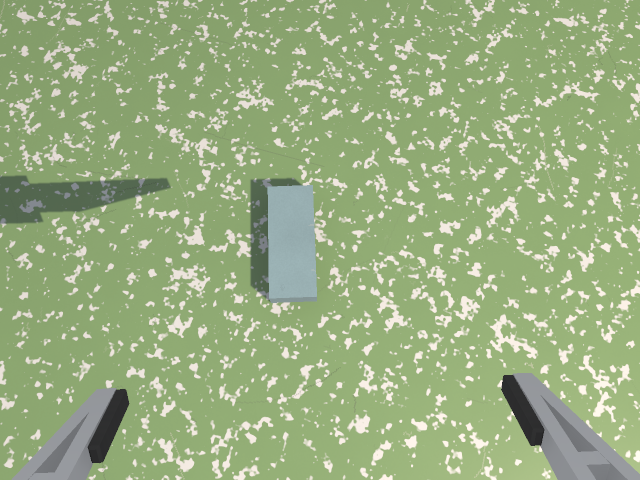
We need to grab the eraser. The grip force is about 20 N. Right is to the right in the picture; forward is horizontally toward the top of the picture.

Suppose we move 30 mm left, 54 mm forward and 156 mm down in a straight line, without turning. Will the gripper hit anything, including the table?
Yes.
